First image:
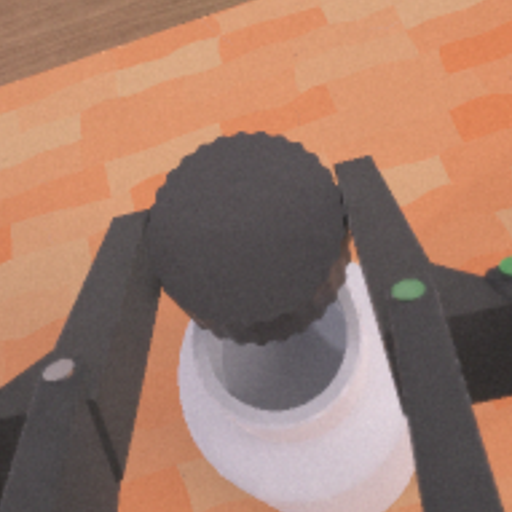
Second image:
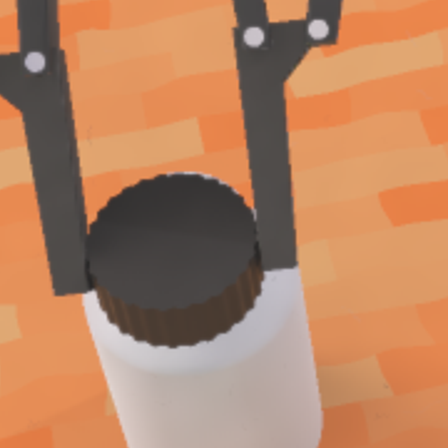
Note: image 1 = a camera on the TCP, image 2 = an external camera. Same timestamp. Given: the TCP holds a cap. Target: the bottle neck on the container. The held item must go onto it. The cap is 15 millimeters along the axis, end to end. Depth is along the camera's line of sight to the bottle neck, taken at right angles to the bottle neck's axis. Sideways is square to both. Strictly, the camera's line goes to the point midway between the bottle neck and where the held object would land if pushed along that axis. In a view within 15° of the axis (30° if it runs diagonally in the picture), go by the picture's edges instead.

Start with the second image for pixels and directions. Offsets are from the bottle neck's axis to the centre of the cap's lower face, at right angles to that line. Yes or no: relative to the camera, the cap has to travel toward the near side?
No

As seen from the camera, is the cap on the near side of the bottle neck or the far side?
near

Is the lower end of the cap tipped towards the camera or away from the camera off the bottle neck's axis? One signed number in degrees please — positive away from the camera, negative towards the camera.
-2
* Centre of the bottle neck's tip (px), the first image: (275, 332)
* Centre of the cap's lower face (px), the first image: (257, 247)
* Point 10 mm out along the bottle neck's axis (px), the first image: (267, 318)
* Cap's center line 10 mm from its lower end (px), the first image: (248, 231)
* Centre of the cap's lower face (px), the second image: (180, 278)
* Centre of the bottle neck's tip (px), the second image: (177, 227)
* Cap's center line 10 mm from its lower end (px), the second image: (174, 253)
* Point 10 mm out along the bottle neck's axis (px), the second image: (172, 204)
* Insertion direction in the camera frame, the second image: [0.04, 0.56, 0.83]
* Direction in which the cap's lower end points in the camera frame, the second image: [0.04, 0.59, 0.81]
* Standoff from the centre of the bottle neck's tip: 0.33 cm
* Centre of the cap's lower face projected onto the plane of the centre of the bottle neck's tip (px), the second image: (182, 285)
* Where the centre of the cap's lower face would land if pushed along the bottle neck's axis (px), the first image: (260, 252)
